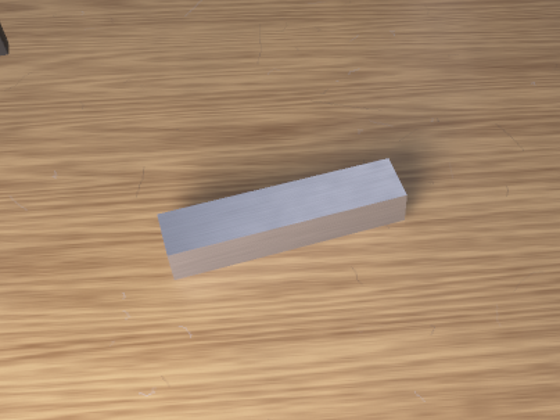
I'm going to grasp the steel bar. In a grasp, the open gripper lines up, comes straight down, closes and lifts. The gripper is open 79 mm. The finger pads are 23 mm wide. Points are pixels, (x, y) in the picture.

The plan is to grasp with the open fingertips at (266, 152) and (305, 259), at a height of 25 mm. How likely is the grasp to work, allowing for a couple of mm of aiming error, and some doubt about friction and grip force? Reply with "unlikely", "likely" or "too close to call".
unlikely
